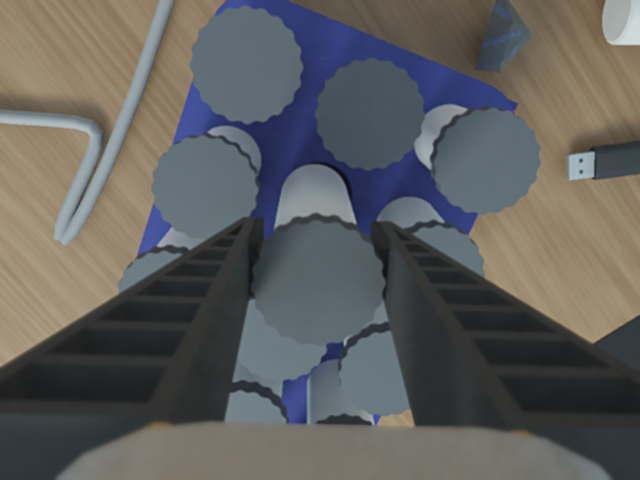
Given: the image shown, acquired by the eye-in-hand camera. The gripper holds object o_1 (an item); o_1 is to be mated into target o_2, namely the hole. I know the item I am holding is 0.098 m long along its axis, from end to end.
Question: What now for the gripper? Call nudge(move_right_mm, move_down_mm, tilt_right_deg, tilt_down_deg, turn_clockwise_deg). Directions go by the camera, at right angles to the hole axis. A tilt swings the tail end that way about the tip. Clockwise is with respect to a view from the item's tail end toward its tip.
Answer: nudge(2.1, -0.1, 0, 0, 0)
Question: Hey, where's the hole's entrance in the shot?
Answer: x=319, y=195
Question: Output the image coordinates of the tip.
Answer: x=314, y=196
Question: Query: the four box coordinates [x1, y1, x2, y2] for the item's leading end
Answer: [284, 167, 343, 225]
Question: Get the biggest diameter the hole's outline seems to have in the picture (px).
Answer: 67 px
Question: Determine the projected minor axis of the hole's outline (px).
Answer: 65 px
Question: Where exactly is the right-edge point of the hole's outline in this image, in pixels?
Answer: x=352, y=195
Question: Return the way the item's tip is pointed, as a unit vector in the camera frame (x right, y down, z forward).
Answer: [-0.01, -0.30, 0.95]
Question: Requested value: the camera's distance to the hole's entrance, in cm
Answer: 24.3 cm
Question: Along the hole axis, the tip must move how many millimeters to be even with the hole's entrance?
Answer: Can't tell exactly when looking along the axis: roughly 0 to 18 mm. A look from the side would help.
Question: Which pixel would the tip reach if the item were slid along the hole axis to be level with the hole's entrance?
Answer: x=314, y=195
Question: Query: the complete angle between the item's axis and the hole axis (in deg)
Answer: 0°
